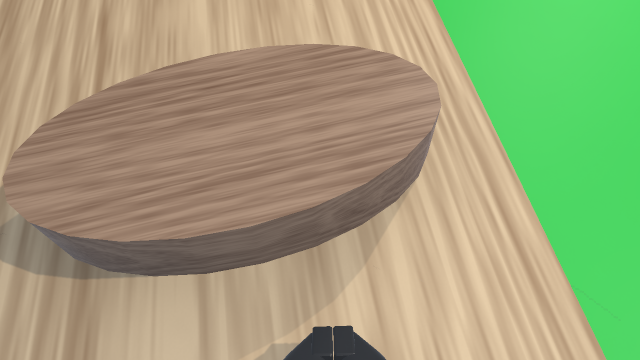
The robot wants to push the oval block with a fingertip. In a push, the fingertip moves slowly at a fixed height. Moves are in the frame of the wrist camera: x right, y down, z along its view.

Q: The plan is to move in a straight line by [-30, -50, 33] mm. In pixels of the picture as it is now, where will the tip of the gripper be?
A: [251, 182]

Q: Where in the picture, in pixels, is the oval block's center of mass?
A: [238, 153]

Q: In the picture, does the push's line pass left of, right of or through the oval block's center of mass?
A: Through it

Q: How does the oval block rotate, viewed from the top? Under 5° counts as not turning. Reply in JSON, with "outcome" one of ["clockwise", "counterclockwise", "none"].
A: {"outcome": "none"}

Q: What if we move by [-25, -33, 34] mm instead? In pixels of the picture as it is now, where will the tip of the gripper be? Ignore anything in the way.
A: [266, 227]
